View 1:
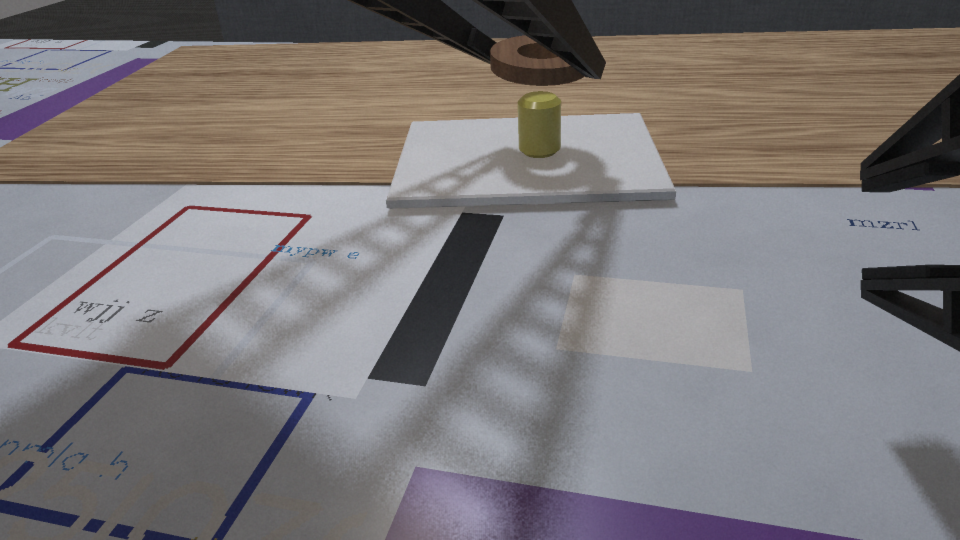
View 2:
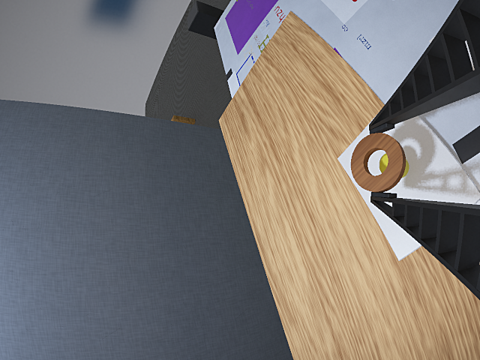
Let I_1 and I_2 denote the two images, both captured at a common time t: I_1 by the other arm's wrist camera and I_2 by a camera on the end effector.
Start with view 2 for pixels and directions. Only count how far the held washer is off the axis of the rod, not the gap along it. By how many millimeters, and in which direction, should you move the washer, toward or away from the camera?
1.4 mm toward the camera
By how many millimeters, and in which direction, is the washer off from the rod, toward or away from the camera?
1.4 mm away from the camera
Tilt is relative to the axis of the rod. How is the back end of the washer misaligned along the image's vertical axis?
Tilted up
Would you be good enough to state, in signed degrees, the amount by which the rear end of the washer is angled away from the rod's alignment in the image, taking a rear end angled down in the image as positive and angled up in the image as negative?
-4°
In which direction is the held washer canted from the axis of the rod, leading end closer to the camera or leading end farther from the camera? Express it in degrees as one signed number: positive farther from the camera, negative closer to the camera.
0
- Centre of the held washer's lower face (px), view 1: (540, 67)
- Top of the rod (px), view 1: (539, 96)
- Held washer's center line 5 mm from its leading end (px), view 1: (540, 53)
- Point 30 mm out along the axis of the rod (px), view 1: (538, 11)
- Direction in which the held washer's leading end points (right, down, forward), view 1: [0.01, 0.81, 0.59]
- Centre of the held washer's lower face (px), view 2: (379, 163)
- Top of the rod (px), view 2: (388, 164)
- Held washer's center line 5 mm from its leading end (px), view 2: (376, 162)
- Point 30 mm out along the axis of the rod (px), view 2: (367, 157)
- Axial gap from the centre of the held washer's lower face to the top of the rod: 10.2 mm
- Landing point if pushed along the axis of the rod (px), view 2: (386, 165)
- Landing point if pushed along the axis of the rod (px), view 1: (540, 94)
